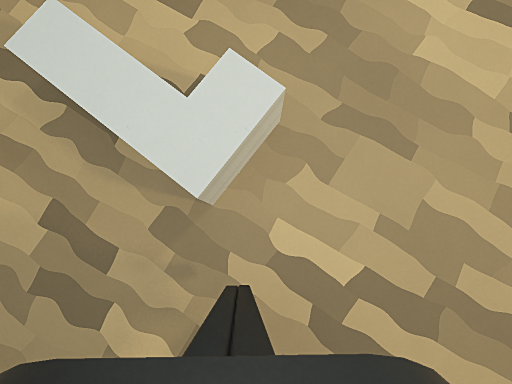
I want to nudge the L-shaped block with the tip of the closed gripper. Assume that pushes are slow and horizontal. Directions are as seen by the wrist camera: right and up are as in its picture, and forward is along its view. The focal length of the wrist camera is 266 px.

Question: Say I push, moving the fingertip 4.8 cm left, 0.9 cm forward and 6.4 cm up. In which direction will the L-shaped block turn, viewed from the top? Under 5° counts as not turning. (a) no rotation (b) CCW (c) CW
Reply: a

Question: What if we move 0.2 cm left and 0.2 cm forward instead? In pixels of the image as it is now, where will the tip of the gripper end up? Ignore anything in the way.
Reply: [234, 288]

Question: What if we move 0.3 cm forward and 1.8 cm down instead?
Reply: [238, 328]

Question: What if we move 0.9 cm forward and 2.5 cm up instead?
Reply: [239, 226]

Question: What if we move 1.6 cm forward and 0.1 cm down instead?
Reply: [240, 279]
